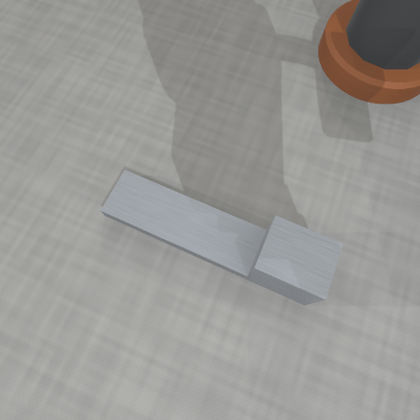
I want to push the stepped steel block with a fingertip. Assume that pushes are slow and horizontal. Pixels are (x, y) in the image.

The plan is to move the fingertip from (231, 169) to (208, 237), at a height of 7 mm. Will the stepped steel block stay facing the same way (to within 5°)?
No
